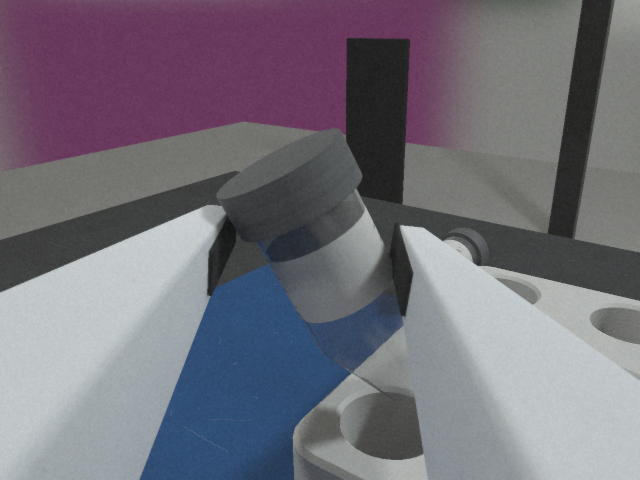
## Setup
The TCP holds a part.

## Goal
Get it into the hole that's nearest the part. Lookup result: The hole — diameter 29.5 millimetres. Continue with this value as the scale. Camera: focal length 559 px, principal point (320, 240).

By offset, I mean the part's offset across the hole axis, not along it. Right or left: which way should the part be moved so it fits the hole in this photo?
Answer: left

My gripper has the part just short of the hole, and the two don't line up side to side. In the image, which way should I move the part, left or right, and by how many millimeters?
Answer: Left, 3 mm

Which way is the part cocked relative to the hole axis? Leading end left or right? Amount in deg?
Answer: right, 26°

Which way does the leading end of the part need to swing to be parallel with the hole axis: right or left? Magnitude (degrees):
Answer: left, 26°

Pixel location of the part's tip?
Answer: (402, 392)

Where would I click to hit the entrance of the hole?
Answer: (389, 419)

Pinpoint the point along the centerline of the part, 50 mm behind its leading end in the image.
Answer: (324, 248)

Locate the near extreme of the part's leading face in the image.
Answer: (402, 401)

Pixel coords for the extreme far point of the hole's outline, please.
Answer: (391, 388)

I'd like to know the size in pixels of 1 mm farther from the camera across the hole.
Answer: 2.3

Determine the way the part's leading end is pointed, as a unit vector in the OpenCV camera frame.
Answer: [0.45, 0.83, 0.33]

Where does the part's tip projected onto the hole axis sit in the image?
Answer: (391, 391)

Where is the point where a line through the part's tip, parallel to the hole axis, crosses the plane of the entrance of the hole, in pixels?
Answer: (400, 420)

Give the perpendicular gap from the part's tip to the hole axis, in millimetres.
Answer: 3 mm
